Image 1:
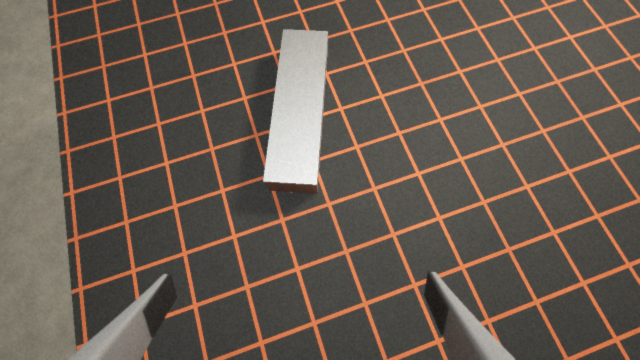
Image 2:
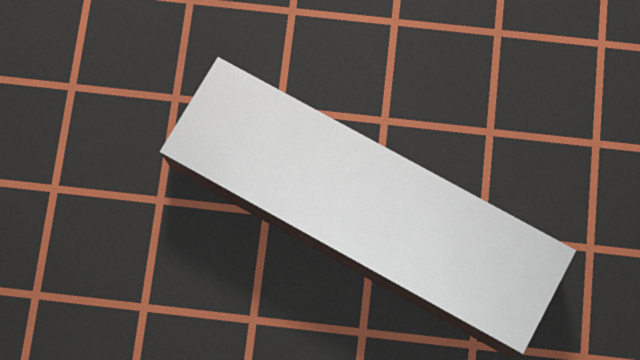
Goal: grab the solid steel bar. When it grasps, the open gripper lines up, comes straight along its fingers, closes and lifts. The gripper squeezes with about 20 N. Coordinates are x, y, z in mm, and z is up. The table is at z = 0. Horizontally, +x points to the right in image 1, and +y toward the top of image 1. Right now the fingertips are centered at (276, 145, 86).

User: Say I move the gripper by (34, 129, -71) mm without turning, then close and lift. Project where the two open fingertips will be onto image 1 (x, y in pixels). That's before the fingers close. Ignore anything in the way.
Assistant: (285, 106) and (421, 104)

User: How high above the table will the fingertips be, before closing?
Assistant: 15 mm

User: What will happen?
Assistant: A finger hits the solid steel bar on the way in.

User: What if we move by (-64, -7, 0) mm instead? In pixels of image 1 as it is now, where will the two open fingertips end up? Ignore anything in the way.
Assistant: (20, 303) and (273, 300)

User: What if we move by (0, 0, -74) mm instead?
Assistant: (227, 280) and (388, 279)

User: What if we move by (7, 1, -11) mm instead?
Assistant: (202, 281) and (433, 279)

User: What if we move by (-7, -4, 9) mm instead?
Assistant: (144, 295) and (416, 293)

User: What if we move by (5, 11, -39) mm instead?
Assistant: (219, 262) and (409, 260)

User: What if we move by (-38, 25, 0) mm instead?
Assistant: (98, 225) and (334, 223)

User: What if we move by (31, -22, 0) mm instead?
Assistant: (243, 344) and (509, 342)

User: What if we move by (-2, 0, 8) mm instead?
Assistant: (159, 286) and (428, 283)
